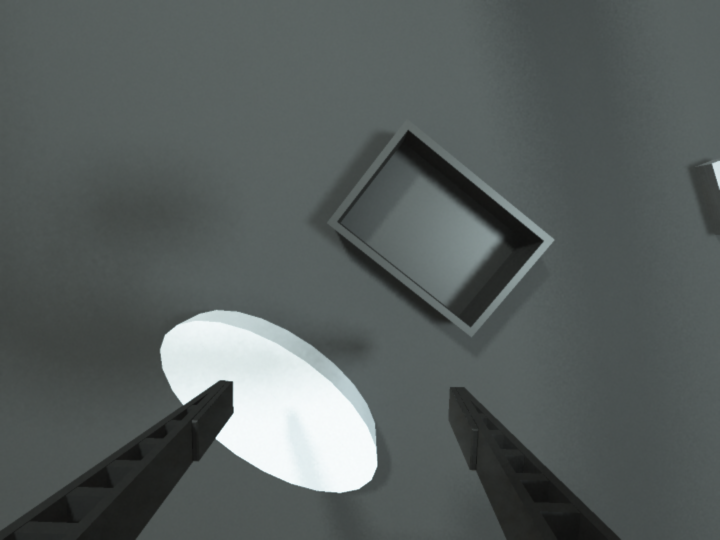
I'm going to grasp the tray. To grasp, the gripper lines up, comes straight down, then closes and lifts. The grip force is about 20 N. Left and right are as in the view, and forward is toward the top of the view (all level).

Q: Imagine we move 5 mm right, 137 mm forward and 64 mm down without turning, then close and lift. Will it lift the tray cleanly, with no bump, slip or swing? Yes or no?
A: No

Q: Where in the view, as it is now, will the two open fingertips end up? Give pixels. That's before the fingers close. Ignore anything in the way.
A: (273, 121) and (438, 124)

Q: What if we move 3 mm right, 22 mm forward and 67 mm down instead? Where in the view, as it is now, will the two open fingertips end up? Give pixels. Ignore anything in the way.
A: (277, 315) and (431, 319)

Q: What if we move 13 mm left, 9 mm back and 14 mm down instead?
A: (219, 400) and (415, 406)

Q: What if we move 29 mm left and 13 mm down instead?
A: (183, 384) and (381, 389)

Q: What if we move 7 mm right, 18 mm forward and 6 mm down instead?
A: (253, 353) and (463, 358)

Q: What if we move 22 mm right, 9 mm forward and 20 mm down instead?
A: (291, 361) and (484, 366)

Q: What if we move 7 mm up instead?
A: (228, 403) and (452, 410)
